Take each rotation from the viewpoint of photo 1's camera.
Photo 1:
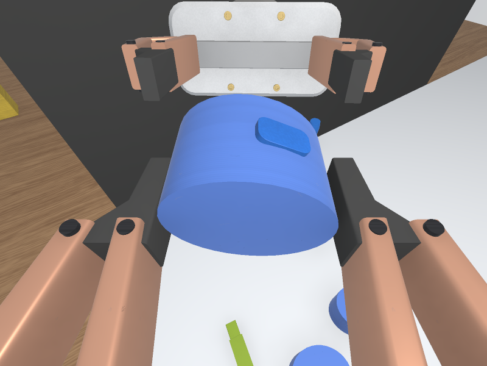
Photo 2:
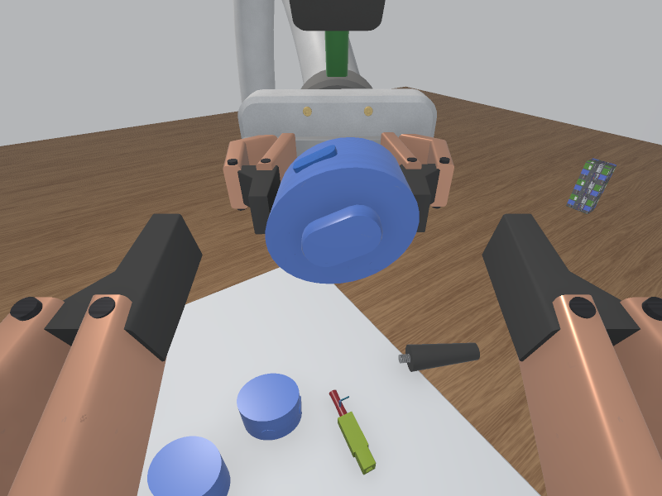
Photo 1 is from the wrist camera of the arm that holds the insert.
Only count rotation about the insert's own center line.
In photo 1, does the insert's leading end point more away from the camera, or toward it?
away

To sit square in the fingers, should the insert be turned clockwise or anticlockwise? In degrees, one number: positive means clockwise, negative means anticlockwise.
-24

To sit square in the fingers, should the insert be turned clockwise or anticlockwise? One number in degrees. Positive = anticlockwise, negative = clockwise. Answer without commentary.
24
